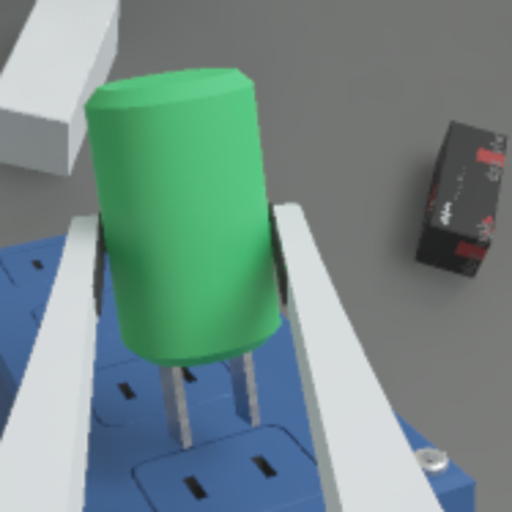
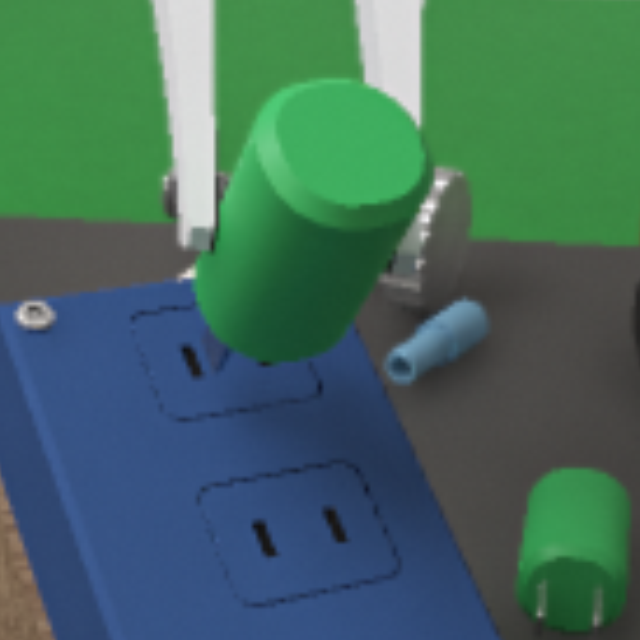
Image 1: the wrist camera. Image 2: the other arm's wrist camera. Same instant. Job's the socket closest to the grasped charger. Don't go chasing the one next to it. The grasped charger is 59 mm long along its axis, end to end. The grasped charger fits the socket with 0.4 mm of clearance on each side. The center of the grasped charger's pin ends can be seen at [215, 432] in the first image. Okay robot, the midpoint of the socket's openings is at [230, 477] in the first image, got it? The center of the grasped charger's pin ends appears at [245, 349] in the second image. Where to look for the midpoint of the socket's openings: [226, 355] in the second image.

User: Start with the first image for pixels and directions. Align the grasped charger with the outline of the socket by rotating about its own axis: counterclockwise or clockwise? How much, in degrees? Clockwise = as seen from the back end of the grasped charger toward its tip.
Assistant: 4° clockwise

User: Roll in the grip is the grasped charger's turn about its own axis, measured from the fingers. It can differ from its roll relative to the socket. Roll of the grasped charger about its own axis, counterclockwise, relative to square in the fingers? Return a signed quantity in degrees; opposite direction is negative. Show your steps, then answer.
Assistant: Across its tip, its midline runs from [176, 444] to [252, 420]
Square in the fingers, that would run from [173, 437] to [256, 426]
So it's rolled about 23° counterclockwise
So: 23

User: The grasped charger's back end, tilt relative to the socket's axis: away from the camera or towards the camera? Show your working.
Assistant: If it were straight, the grasped charger would be seen about 58° from end-on
It's seen about 66° from end-on
Its back end leans 66 - 58 = 8° away from the camera, so its tip points towards the camera
So: away

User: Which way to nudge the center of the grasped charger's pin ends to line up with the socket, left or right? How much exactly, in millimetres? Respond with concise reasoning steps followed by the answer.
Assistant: Tip at [215, 432], socket at [230, 477]
Gap along the axis ≈ 6.9 mm
Pushed straight in, it lands at [218, 466]
Its miss has a component of 11.0 px left
Scale that way ≈ 5.88 px/mm
Offset = 11.0 / 5.88 = 1.9 mm
So: 1.9 mm right

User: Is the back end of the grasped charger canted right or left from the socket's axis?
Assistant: left

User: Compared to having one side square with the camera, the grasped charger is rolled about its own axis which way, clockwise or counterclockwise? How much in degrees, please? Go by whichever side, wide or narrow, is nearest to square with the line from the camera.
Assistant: 22° counterclockwise

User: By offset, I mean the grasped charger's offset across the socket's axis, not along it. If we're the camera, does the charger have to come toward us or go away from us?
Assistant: toward us

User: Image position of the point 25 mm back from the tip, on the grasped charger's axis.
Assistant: [195, 291]

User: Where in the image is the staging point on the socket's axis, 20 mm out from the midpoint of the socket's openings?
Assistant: [221, 373]

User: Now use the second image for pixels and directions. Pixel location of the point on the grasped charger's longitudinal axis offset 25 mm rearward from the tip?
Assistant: [284, 271]

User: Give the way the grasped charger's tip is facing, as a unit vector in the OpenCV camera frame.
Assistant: [-0.26, 0.38, 0.88]

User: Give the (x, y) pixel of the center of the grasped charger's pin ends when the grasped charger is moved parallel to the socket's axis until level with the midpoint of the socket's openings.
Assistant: [236, 373]

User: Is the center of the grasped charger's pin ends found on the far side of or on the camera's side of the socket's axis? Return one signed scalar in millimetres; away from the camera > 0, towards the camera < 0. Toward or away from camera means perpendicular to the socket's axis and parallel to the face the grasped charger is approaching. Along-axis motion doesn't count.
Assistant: -2.9

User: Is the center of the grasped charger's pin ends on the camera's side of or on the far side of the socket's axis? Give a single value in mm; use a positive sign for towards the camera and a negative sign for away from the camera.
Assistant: 2.9
